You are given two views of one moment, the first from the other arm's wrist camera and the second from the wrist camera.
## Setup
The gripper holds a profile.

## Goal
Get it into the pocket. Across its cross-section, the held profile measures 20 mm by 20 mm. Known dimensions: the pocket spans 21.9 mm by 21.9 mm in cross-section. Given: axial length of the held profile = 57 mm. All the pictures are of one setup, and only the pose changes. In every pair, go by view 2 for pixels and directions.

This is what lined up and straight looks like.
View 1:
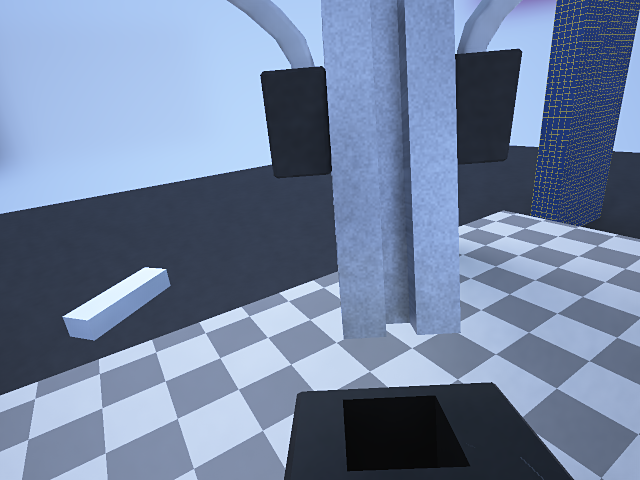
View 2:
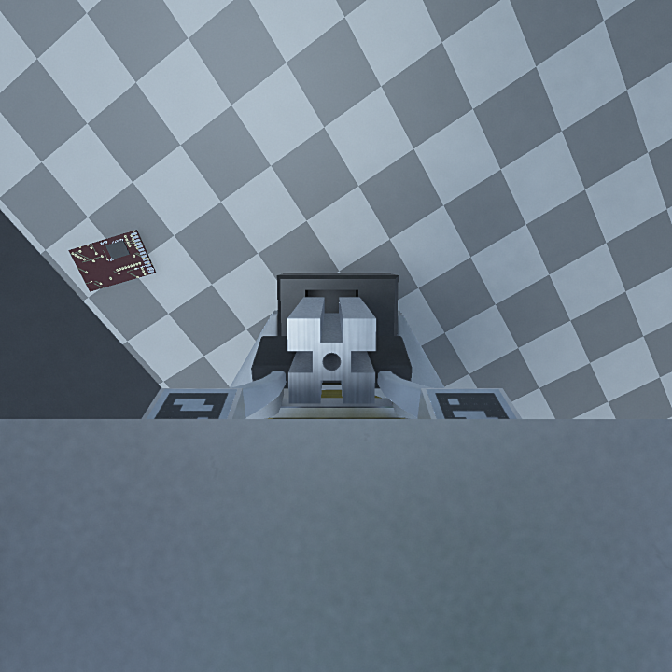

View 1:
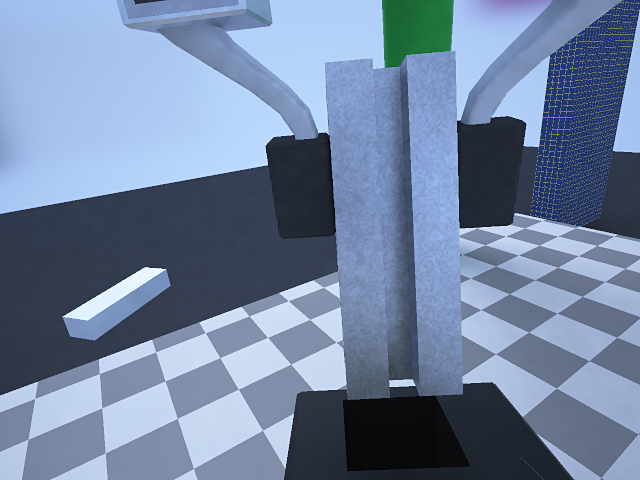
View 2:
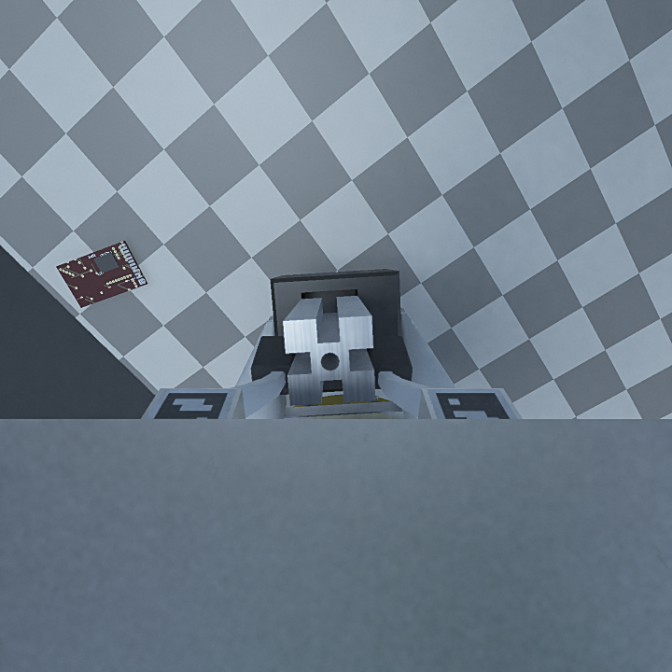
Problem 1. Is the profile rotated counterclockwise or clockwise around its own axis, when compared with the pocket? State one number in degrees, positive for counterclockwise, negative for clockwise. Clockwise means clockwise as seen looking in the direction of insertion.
0
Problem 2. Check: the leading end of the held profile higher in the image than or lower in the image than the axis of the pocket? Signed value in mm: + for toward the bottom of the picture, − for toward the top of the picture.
+0.4
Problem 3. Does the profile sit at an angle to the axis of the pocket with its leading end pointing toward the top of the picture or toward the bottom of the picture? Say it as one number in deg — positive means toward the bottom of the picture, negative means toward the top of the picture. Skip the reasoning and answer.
0
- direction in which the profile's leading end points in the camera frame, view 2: [0.00, -0.18, 0.98]
